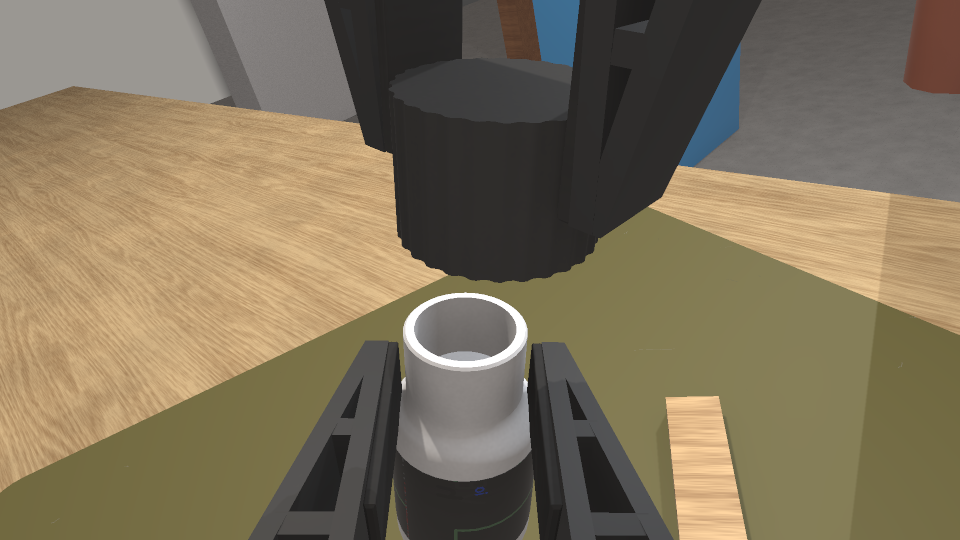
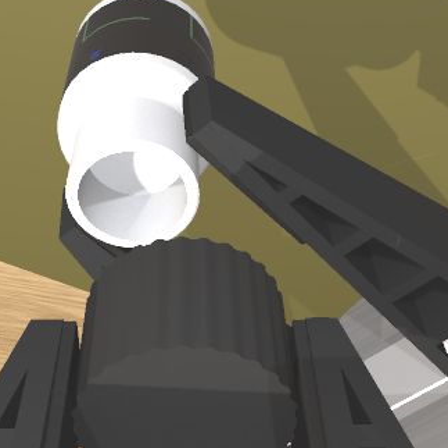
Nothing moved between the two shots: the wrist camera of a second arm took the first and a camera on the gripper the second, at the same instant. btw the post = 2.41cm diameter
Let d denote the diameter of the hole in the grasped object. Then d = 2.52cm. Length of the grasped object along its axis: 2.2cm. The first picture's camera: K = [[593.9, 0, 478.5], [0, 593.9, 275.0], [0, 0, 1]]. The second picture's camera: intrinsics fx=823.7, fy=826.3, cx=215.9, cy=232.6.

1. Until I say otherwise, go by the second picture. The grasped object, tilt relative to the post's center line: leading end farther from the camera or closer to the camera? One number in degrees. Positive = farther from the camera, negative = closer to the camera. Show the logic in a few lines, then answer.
If it were straight, the grasped object would be seen about 44° from end-on
It's seen about 44° from end-on
Its rear end leans 44 - 44 = 0°
Answer: 0
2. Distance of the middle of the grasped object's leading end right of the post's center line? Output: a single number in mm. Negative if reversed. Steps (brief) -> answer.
Leading end at (185, 313), post at (132, 197)
Gap along the axis ≈ 26.7 mm
Pushed straight on, it lands at (185, 212)
Its miss has a component of 52.8 px right
Scale that way ≈ 5.51 px/mm
Offset = 52.8 / 5.51 = 9.6 mm
Answer: +9.6
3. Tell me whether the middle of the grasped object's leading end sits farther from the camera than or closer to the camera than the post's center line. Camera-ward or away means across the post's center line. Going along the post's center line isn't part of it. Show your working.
The second picture: leading end at (185, 313), post at (132, 197)
The first picture: leading end at (497, 227), post at (465, 327)
Let g be the gap along the axis, d the offset away from the second picture's camera, and s the offset to the right in the second picture
s ≈ 9.6 mm
In the second picture it looks 17.5 mm out along the axis: 0.59 g + 0.81 d - 0.04 s = 17.5
In the first picture it looks 15.6 mm out along the axis: 0.79 g - 0.44 d - 0.44 s = 15.6
Solving: g = 26.6 mm, d = 2.7 mm
Answer: farther
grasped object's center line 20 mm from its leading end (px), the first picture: (503, 99)
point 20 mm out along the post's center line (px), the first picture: (466, 236)
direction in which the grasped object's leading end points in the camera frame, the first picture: [-0.02, 0.84, 0.55]
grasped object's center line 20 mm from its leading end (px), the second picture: (185, 414)
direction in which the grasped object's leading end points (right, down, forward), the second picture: [-0.03, -0.62, 0.78]
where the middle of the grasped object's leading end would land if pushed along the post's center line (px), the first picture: (491, 357)
